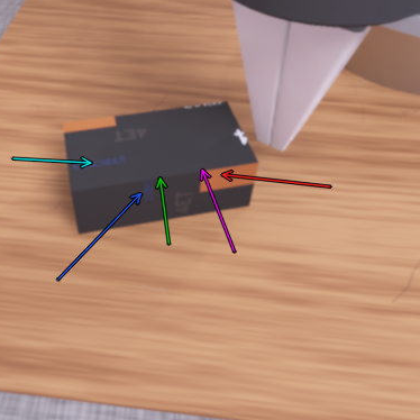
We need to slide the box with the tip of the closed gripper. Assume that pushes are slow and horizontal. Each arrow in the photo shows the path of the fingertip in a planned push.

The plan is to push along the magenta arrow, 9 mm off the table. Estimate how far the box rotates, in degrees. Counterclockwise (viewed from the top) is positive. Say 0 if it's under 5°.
33
